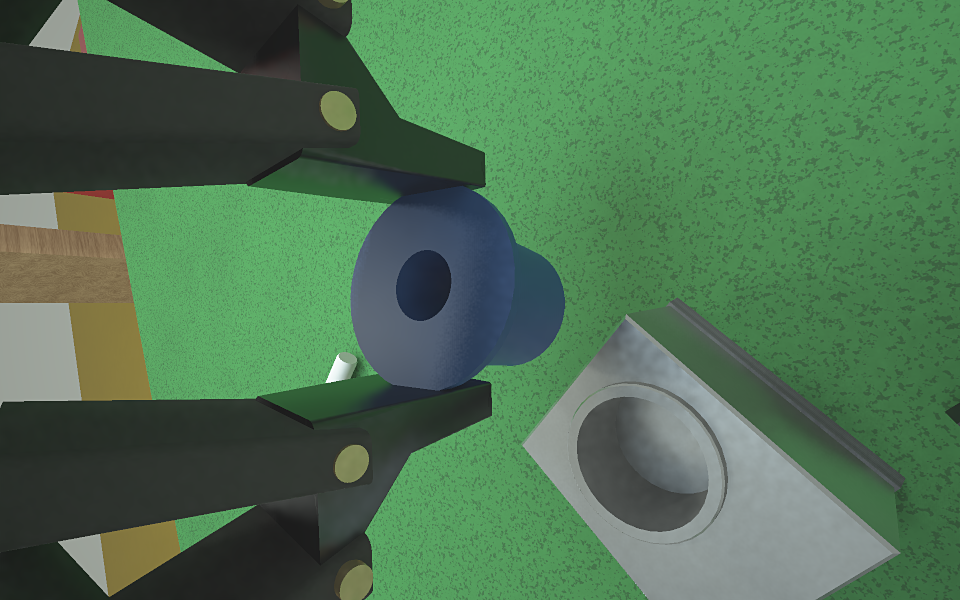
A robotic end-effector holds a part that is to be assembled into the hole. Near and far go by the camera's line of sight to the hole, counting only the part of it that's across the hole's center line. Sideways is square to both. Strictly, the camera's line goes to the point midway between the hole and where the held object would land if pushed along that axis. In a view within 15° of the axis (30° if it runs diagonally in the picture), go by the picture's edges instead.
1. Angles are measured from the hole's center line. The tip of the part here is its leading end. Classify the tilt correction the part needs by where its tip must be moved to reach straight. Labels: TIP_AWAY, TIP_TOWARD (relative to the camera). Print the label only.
TIP_TOWARD

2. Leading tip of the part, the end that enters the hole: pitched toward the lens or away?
Away

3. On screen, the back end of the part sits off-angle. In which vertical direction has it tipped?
Up

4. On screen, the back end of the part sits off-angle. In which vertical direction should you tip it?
Down

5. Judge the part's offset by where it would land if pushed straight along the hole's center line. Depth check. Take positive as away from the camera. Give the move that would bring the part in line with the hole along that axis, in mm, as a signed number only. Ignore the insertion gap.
-5.6

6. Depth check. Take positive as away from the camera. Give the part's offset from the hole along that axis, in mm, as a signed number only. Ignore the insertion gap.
+5.6

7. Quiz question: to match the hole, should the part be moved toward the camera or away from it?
Toward it

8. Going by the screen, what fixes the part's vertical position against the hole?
Bring it lower

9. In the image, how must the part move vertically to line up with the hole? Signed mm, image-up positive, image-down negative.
-40.4 mm

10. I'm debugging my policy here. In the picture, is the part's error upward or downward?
Upward
